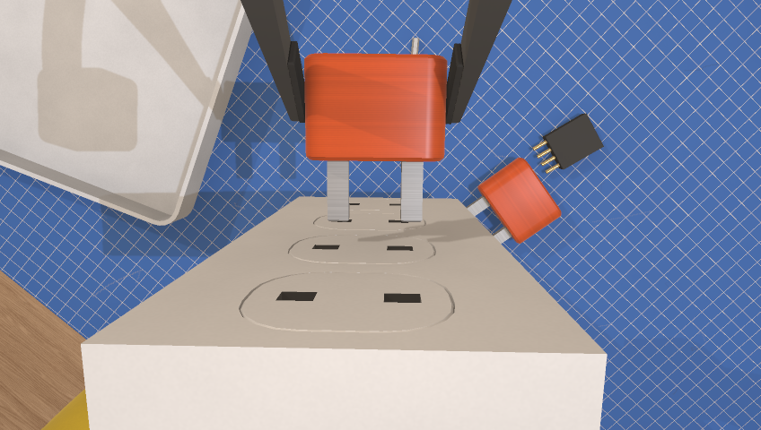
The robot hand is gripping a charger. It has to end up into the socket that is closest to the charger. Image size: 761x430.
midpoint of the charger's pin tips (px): (374, 220)
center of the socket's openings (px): (362, 247)
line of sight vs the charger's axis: 79°
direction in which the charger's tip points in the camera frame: [-0.01, 0.99, 0.17]
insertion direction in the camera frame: [-0.01, 0.99, 0.17]
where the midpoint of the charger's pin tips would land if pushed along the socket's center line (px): (374, 244)

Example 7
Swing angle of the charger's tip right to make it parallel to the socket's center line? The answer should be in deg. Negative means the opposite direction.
0

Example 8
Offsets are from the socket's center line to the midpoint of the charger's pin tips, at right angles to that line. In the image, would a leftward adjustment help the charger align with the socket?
Yes

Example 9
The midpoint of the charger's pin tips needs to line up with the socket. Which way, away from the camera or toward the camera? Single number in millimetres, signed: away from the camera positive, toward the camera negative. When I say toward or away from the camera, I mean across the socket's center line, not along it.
-4.0

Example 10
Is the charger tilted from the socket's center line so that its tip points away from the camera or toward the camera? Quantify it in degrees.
0°
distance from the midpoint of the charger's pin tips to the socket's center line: 5.3 mm
